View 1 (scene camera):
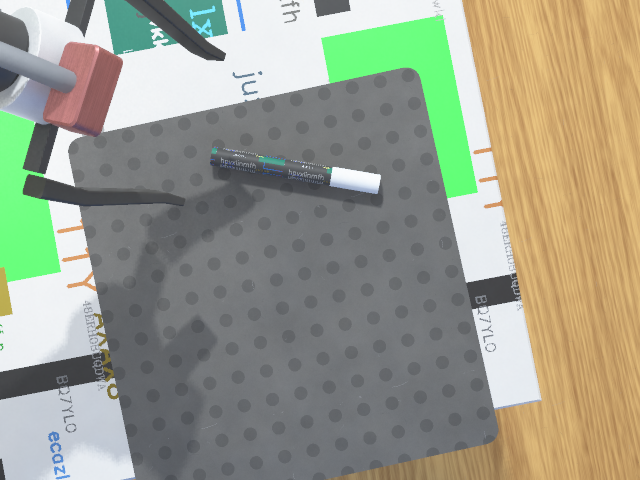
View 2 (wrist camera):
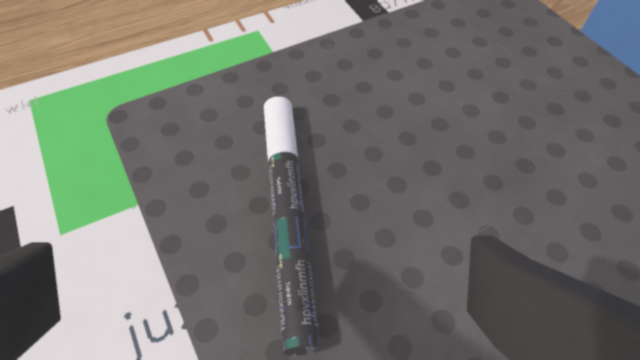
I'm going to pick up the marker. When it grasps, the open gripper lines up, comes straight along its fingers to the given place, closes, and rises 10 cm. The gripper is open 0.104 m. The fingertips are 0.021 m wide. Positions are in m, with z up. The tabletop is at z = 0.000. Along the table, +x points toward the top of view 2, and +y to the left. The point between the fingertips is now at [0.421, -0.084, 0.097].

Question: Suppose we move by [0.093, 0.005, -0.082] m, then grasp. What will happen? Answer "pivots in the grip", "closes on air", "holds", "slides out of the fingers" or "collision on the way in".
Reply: holds
